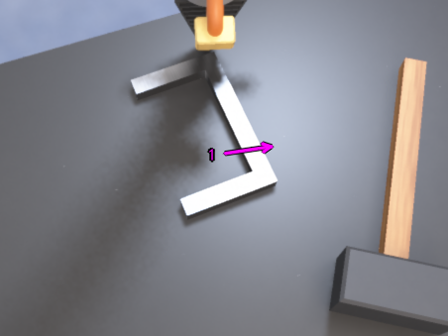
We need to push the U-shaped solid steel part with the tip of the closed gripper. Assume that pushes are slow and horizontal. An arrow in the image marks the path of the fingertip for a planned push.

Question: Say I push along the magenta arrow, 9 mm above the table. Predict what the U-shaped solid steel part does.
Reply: It slides, and turns counterclockwise by about 15° (seen from above).
